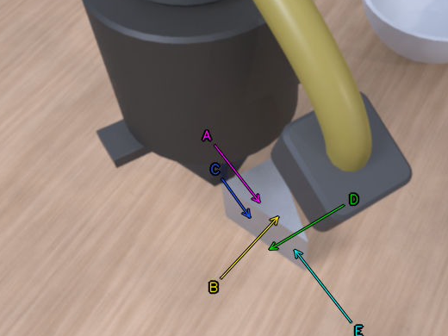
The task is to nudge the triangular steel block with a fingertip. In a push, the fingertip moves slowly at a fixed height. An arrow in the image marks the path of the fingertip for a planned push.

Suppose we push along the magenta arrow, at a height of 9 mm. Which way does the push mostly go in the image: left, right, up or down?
down

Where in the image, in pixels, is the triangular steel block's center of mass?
(268, 208)

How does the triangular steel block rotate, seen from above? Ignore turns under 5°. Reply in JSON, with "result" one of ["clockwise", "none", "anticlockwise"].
{"result": "none"}
